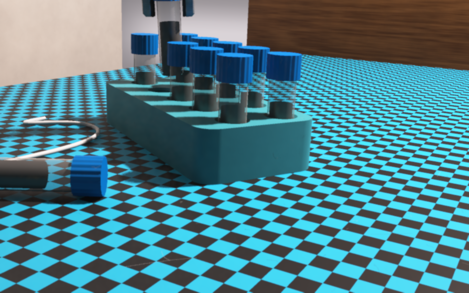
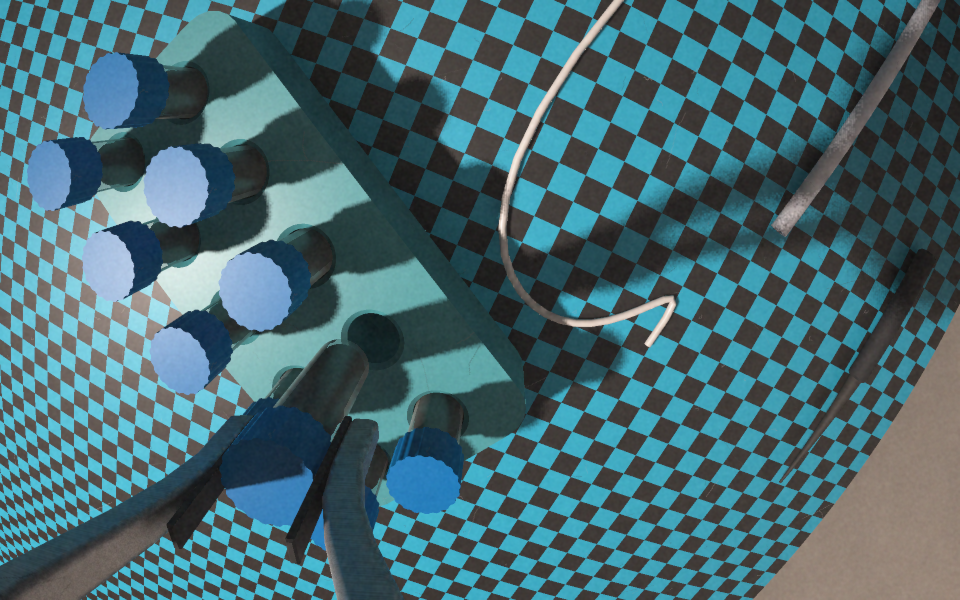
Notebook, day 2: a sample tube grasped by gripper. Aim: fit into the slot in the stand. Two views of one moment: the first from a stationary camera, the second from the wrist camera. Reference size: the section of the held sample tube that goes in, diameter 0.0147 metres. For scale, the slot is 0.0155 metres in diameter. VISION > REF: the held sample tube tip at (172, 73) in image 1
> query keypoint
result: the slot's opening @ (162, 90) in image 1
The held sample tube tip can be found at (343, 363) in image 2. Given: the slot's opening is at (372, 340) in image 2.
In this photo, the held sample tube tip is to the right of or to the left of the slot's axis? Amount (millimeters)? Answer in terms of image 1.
right, 6.4 mm
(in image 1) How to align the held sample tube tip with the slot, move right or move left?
left
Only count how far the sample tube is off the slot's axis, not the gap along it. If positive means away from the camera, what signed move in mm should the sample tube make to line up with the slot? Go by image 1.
-1.3 mm
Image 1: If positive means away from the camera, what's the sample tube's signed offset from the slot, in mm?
+1.3 mm
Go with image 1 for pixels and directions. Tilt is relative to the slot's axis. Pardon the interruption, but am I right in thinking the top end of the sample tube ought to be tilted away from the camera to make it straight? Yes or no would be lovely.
Yes
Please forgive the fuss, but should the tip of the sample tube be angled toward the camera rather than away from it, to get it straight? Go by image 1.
Yes
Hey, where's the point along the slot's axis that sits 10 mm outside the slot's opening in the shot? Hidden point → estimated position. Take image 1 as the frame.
(162, 74)
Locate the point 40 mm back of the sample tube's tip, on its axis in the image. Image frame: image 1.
(168, 11)
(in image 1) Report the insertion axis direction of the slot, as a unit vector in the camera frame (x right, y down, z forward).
[-0.04, 0.96, 0.27]
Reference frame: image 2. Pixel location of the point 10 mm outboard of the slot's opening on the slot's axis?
(363, 354)
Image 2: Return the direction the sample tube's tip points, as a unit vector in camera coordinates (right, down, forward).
[-0.01, -0.25, 0.97]
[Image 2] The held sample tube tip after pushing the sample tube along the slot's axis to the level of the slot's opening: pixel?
(352, 348)
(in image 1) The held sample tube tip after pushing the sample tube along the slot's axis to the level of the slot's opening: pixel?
(171, 89)
